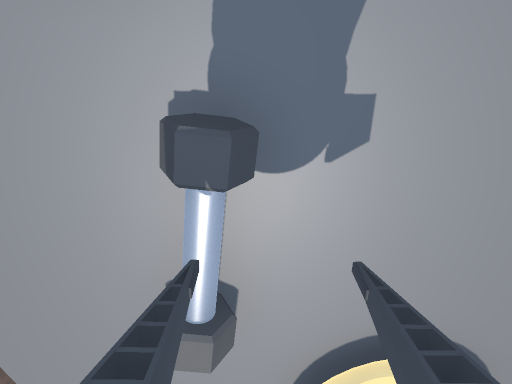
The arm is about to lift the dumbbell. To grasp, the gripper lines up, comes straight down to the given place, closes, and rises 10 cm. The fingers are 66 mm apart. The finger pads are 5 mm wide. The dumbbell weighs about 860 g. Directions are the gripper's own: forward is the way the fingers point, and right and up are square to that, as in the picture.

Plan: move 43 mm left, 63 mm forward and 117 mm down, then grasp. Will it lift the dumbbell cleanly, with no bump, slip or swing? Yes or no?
No

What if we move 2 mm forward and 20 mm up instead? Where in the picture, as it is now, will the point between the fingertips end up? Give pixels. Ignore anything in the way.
(277, 222)
